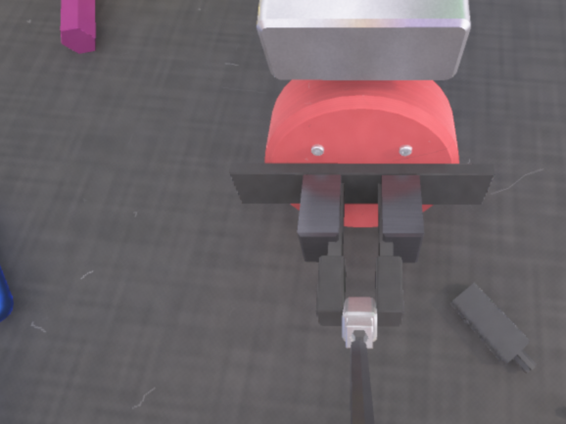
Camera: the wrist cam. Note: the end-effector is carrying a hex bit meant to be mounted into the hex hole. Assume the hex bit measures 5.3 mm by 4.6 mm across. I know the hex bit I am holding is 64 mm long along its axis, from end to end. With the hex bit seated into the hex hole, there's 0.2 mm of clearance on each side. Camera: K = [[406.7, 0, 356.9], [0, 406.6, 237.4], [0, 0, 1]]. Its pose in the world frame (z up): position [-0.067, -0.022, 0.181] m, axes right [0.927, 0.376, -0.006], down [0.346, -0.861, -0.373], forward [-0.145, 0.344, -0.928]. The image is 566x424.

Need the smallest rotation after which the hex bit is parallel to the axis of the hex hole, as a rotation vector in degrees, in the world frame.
[1, -2, -1]
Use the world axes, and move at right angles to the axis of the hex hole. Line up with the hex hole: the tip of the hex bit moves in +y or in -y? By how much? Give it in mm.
1.2 mm +y
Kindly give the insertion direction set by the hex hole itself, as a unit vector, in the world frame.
[-0.19, 0.49, -0.85]
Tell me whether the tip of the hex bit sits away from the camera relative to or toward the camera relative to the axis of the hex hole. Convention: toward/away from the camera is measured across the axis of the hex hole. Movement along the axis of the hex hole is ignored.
Away
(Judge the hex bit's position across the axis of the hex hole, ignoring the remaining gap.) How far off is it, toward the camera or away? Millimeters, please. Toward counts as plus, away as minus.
-1.4 mm
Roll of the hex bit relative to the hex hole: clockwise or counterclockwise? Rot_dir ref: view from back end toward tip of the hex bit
Counterclockwise
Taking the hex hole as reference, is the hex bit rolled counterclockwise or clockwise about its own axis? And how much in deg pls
22 deg counterclockwise
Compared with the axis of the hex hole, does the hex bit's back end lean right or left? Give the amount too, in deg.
2 deg right
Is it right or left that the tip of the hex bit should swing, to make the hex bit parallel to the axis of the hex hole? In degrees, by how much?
2 deg right
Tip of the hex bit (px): [358, 346]
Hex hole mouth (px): [359, 337]
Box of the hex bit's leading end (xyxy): [350, 338, 366, 354]
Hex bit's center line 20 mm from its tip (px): [360, 381]
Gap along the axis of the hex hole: 3.4 mm
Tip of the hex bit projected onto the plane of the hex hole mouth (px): [358, 342]
